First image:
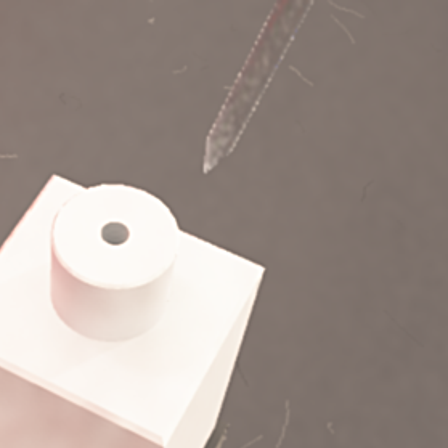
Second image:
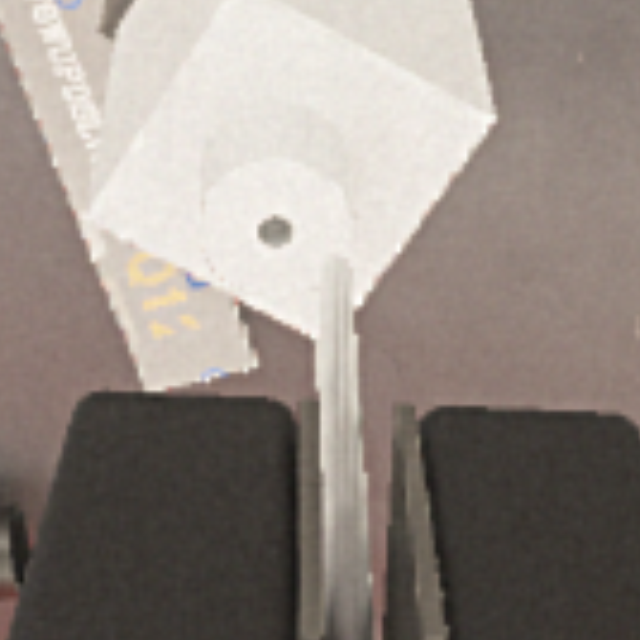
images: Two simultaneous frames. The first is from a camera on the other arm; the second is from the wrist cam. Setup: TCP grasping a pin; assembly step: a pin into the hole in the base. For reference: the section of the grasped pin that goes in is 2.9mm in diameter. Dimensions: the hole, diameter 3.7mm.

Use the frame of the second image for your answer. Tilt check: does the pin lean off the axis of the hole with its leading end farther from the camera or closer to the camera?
farther

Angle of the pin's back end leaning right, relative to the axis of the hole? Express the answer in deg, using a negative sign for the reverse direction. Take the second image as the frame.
-0.5

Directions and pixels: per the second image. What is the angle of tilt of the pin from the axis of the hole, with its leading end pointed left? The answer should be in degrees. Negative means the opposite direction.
-0.5

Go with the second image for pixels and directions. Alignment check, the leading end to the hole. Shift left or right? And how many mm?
5 mm left

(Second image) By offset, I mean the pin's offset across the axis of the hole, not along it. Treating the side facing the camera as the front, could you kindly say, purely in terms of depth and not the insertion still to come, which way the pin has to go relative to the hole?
Toward the back

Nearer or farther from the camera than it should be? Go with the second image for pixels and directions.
nearer
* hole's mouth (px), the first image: [115, 233]
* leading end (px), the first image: [205, 170]
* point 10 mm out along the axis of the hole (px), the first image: [120, 179]
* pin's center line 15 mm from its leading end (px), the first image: [260, 65]
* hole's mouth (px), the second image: [275, 232]
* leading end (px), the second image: [332, 254]
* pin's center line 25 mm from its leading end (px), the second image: [337, 366]
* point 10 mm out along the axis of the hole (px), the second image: [275, 288]
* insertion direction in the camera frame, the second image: [0.02, -0.42, 0.91]
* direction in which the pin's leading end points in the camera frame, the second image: [0.03, -0.21, 0.98]
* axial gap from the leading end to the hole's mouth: 17 mm
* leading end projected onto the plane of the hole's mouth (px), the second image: [327, 158]
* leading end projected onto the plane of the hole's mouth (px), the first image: [186, 265]
